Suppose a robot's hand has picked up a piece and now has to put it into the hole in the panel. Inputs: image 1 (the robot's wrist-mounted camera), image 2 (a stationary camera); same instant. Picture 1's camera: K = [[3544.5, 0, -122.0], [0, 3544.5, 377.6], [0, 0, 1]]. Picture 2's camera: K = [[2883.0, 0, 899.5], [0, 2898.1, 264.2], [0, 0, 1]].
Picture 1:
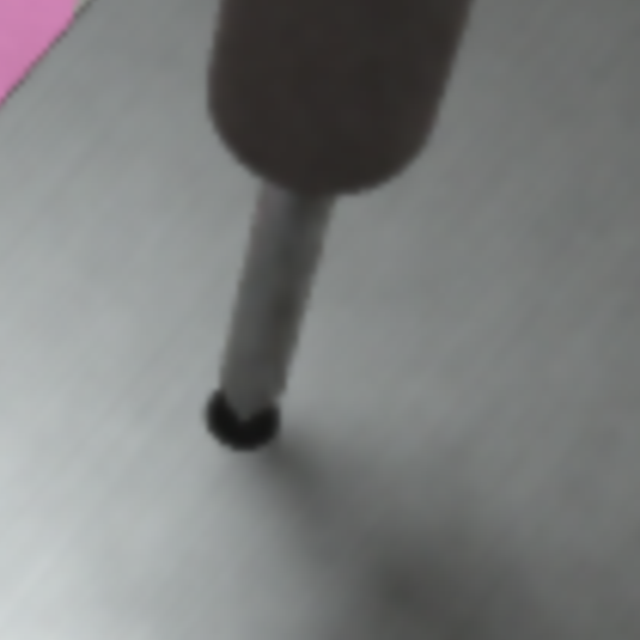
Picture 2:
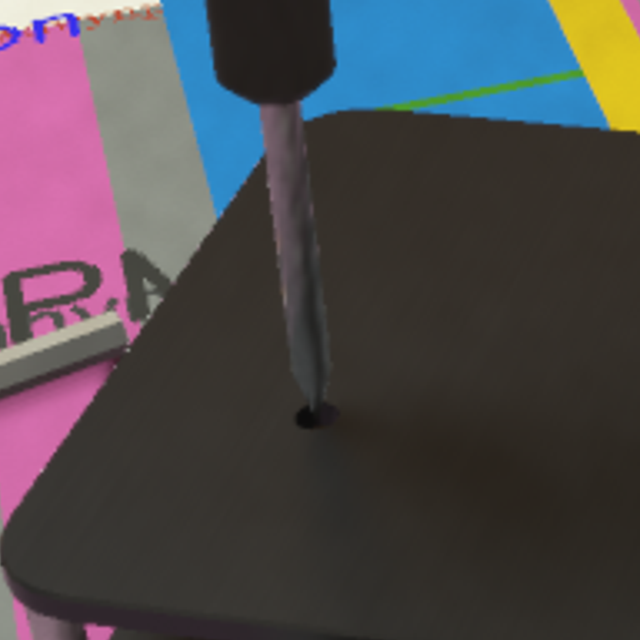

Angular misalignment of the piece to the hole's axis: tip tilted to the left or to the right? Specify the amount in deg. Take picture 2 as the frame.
Left, 2.4 degrees

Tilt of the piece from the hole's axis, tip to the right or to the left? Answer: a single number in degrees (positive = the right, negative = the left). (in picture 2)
-2.4
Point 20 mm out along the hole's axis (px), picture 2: [288, 250]
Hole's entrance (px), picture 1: [242, 416]
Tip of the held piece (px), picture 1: [243, 417]
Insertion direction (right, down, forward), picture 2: [0.02, 0.82, 0.57]
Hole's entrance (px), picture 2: [317, 416]
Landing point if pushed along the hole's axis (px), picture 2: [317, 416]
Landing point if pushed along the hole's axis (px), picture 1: [242, 418]
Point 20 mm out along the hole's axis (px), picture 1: [262, 268]
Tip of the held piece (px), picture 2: [317, 415]
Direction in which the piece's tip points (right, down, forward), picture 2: [-0.02, 0.83, 0.55]

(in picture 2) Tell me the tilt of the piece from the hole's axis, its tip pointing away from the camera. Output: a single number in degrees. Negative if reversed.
-0.5

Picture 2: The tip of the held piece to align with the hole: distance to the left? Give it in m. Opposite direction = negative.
0.000
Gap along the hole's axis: 0.000 m

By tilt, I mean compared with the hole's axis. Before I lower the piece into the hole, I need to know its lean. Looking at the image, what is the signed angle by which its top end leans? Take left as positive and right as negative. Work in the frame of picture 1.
-2.4°

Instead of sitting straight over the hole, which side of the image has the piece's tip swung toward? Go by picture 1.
Left
